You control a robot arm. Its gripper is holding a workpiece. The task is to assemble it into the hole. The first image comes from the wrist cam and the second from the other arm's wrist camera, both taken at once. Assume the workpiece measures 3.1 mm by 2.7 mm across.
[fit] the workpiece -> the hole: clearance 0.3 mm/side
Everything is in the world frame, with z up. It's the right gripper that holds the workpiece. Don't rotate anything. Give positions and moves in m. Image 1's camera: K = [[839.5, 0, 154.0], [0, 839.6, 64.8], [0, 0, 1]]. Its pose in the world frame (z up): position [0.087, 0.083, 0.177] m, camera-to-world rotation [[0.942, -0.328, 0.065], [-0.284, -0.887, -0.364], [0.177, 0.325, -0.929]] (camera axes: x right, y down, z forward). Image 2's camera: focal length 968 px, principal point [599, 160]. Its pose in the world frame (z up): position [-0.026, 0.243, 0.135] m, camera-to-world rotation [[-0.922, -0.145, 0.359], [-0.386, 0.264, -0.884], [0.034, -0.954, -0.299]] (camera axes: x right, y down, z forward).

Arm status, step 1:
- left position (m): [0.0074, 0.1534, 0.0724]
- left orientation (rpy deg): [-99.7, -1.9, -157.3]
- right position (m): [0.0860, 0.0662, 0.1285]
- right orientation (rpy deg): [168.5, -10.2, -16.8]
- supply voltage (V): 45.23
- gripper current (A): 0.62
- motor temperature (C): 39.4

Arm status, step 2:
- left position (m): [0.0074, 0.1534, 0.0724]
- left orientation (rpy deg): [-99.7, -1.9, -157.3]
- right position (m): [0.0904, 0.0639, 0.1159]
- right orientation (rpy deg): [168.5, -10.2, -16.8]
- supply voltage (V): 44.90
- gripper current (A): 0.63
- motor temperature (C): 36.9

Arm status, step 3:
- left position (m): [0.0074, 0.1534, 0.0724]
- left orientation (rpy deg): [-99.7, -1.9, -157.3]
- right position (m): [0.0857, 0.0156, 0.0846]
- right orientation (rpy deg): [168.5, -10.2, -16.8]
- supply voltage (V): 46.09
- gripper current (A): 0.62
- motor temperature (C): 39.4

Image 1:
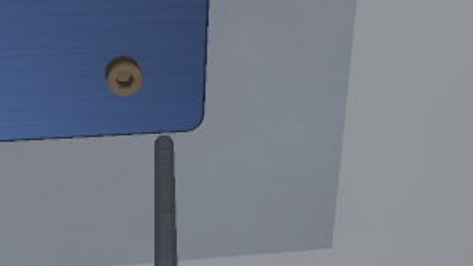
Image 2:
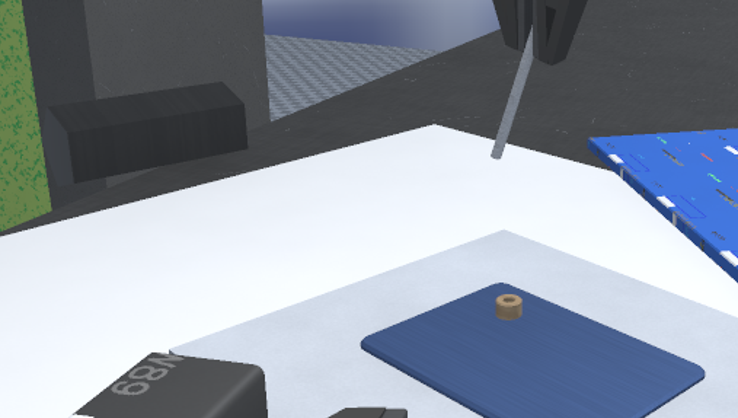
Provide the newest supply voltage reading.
46.09 V
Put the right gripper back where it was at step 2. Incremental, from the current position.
[0.0047, 0.0483, 0.0313]
